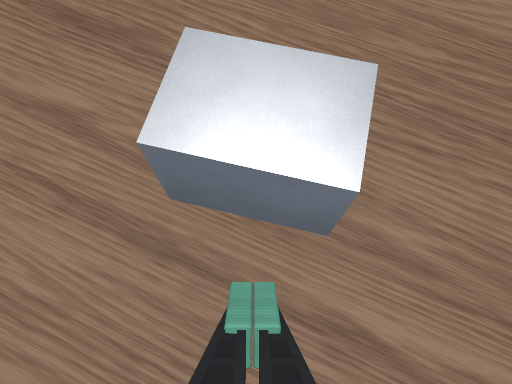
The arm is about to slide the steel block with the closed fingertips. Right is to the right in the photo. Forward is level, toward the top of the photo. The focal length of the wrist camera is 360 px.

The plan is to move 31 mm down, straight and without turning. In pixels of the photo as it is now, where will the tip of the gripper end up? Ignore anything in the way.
(252, 306)

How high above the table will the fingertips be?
14 mm

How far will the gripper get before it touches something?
All the way
